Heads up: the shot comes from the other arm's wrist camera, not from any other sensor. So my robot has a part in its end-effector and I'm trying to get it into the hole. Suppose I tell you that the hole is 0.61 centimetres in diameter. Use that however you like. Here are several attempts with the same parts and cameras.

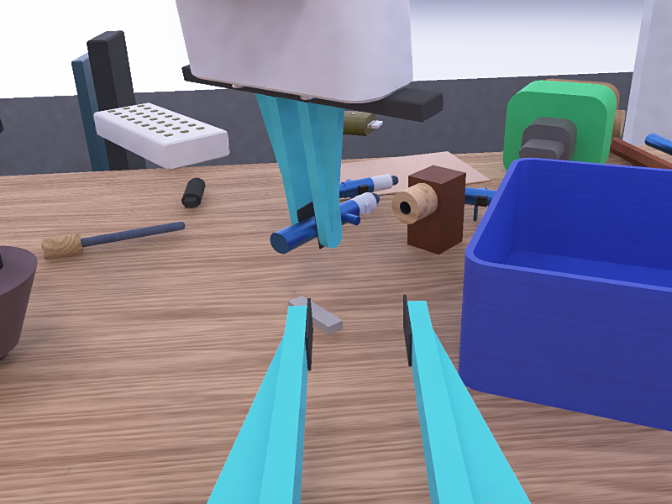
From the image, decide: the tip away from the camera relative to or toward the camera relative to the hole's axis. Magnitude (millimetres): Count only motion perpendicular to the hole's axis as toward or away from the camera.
away, 3.8 mm
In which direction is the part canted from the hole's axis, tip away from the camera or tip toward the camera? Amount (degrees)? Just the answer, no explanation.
away, 2°
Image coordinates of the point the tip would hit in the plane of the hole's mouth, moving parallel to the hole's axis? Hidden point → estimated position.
(391, 191)
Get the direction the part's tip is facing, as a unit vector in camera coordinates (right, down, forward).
[0.65, -0.34, 0.68]

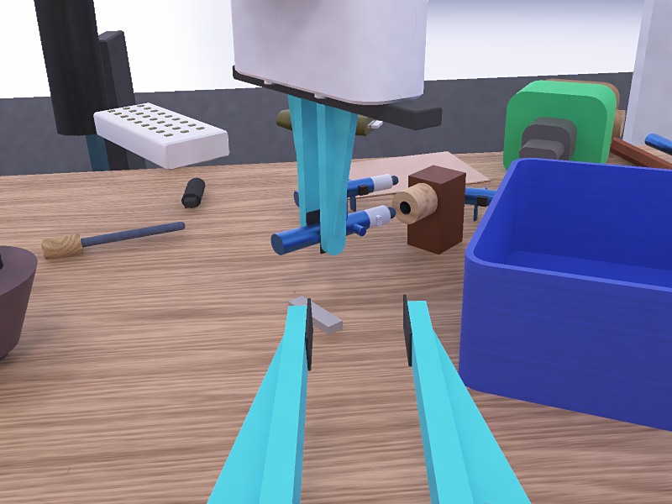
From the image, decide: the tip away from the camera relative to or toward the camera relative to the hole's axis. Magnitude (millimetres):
away, 1.2 mm
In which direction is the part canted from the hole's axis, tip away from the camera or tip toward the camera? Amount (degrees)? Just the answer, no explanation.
toward, 8°
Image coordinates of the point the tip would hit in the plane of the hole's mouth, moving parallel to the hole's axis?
(402, 207)
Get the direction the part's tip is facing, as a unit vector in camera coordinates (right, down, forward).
[0.80, -0.25, 0.55]

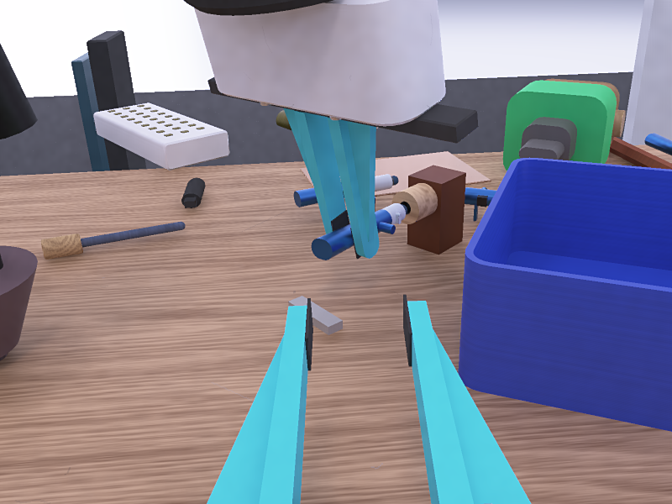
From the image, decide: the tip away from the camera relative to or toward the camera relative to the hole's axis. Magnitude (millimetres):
toward, 1.5 mm
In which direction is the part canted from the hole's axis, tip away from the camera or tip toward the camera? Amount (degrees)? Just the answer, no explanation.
away, 8°
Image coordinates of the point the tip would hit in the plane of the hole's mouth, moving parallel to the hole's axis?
(407, 207)
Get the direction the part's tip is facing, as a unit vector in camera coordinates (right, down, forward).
[0.58, -0.30, 0.76]

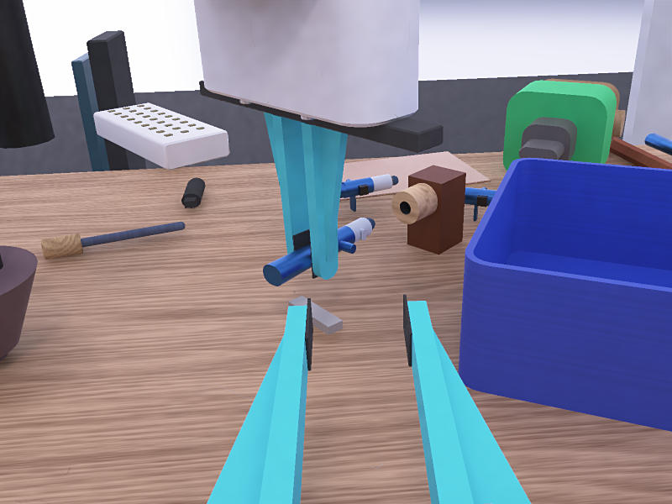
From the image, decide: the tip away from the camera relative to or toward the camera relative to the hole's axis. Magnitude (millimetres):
away, 1.2 mm
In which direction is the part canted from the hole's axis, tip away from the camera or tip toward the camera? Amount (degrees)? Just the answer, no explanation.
away, 2°
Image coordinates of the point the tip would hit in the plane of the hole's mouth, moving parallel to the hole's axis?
(402, 208)
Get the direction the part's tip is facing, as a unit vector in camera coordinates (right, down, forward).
[0.63, -0.35, 0.69]

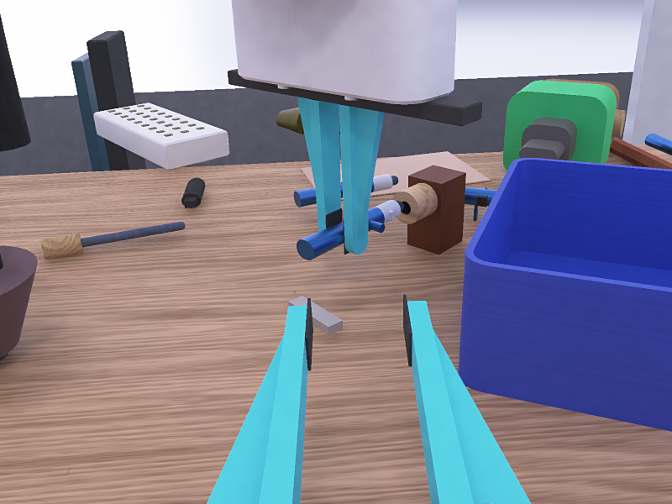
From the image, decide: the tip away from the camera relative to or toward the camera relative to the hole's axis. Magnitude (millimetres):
away, 1.1 mm
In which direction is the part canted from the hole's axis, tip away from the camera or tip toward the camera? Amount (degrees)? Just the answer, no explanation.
0°
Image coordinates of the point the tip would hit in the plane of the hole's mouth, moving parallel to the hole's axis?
(401, 204)
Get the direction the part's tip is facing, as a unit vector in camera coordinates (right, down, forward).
[0.67, -0.34, 0.66]

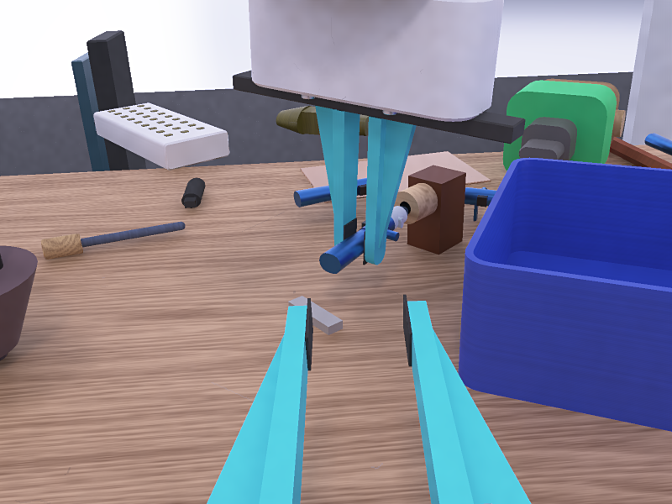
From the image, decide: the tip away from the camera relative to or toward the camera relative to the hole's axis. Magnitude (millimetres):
away, 0.8 mm
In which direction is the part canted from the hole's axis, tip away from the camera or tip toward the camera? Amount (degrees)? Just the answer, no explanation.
away, 8°
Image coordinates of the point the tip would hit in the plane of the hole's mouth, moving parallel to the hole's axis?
(405, 210)
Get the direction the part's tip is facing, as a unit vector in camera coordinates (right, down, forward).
[0.54, -0.38, 0.75]

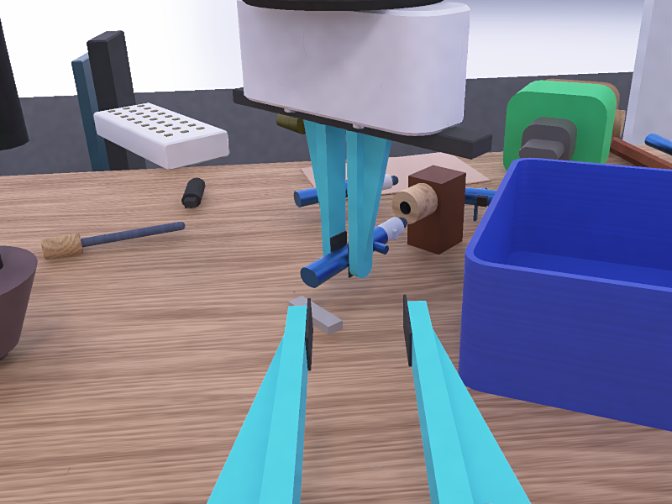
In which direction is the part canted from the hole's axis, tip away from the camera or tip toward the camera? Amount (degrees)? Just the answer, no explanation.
toward, 2°
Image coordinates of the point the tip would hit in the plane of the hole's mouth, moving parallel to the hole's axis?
(410, 218)
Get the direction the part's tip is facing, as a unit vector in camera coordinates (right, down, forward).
[0.66, -0.39, 0.64]

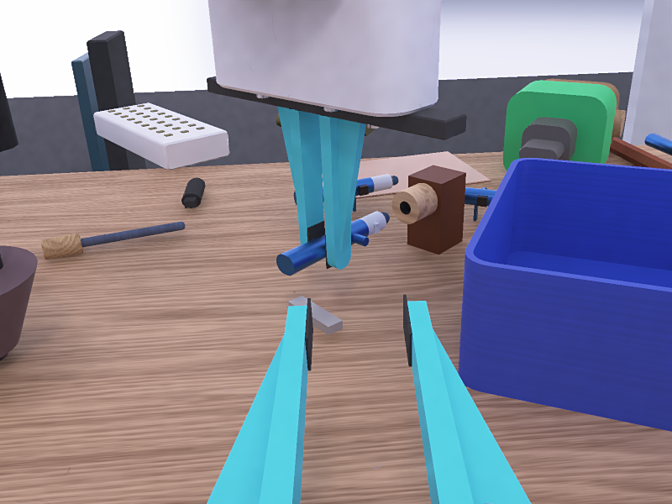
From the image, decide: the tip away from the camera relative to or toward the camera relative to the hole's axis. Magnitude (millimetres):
0.0 mm
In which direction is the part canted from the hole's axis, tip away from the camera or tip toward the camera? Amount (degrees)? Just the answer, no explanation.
0°
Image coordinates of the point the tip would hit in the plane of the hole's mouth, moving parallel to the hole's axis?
(405, 208)
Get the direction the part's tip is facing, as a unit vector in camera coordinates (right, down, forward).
[0.67, -0.34, 0.66]
